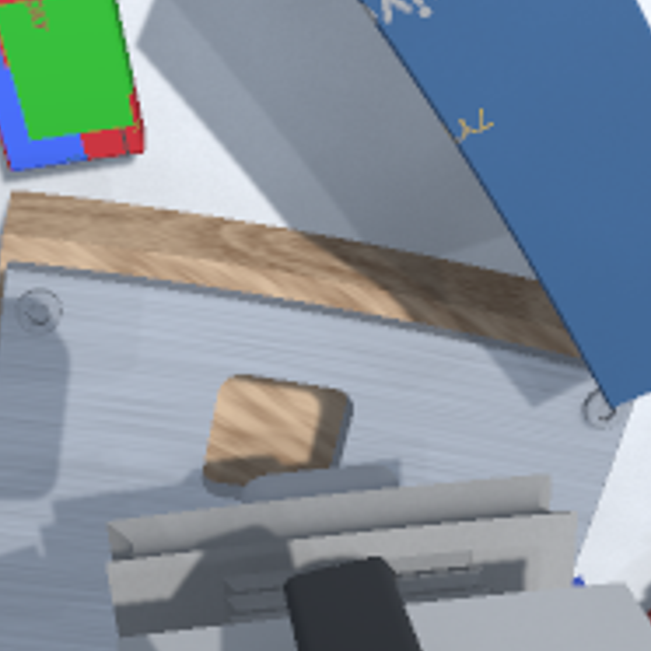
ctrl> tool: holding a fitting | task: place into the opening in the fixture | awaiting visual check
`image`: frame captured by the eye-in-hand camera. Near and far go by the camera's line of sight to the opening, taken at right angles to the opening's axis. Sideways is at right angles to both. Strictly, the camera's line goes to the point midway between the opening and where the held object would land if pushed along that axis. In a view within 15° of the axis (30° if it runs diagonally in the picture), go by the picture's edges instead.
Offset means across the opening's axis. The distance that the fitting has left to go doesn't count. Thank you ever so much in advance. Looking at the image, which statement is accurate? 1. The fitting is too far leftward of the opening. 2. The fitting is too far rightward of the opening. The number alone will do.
2
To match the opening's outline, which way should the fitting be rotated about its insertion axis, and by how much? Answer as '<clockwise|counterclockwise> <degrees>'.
clockwise 16
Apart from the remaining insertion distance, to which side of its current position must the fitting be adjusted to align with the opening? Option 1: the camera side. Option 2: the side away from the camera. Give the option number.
1
